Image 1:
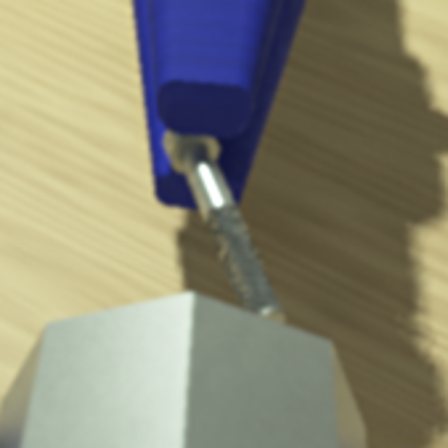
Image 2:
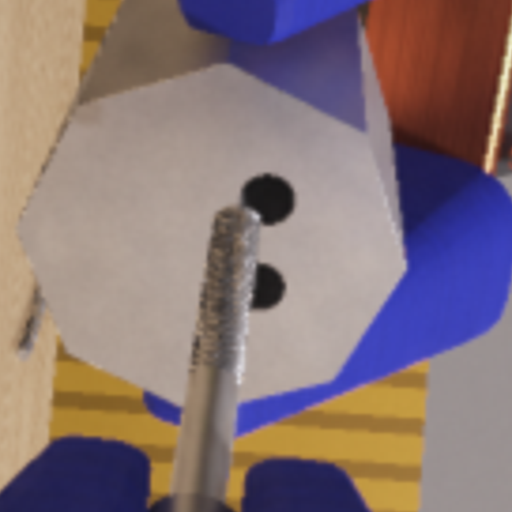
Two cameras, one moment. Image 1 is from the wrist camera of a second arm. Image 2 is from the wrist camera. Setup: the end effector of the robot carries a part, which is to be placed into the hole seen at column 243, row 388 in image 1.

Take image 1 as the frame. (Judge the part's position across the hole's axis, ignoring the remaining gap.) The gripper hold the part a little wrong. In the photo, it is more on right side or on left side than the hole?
Right side
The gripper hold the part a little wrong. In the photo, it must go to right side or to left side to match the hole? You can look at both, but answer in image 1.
Left side
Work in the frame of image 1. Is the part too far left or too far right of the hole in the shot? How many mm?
Right, 2 mm
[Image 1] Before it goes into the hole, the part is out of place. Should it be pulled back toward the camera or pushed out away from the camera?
Pulled back
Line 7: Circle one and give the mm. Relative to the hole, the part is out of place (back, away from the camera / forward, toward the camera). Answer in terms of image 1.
Back, away from the camera, 3 mm
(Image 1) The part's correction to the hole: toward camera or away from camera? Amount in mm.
Toward camera, 3 mm.
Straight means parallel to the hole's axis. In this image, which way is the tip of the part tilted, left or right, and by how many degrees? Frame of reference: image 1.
Right, 18 degrees
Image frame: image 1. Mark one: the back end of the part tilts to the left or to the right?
left
